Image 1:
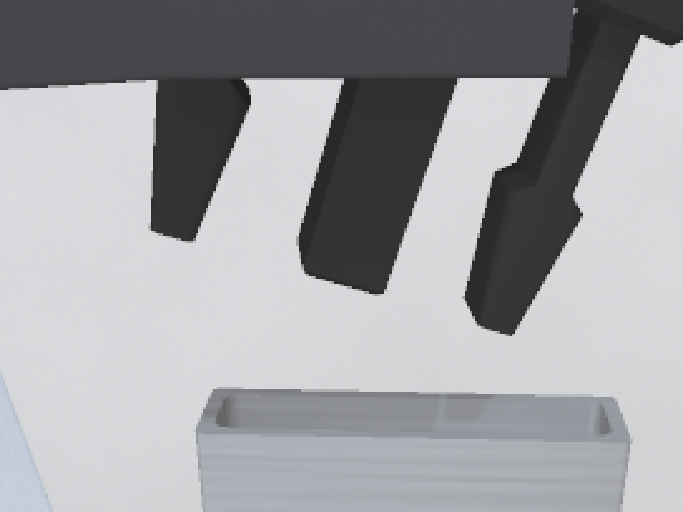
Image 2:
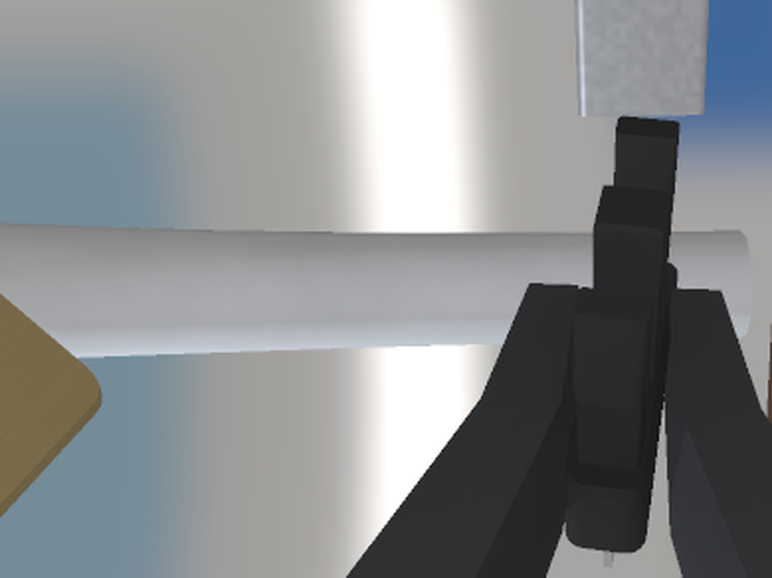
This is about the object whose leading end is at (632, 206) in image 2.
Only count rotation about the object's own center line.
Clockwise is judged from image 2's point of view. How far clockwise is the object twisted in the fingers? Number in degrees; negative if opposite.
6

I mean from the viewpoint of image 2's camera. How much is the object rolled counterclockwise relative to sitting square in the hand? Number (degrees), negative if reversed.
-6

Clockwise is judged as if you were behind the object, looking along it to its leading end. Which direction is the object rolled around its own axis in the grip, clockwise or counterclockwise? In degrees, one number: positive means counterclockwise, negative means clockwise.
6

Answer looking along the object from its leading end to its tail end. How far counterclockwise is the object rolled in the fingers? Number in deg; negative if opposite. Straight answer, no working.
-6
